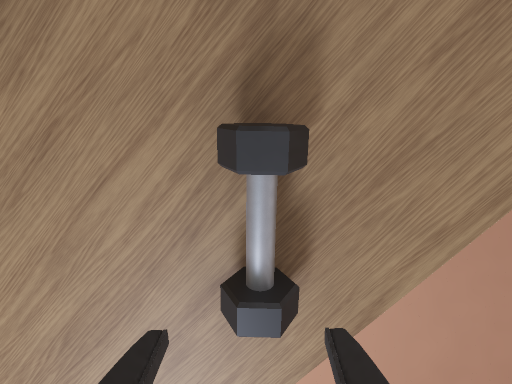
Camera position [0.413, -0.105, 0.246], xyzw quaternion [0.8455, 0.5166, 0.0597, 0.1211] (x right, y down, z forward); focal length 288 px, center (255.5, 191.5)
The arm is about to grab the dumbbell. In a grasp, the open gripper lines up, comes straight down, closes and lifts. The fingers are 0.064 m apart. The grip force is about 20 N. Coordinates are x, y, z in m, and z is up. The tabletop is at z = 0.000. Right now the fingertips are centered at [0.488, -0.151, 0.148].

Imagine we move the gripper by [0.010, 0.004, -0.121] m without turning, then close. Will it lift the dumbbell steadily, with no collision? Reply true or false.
true
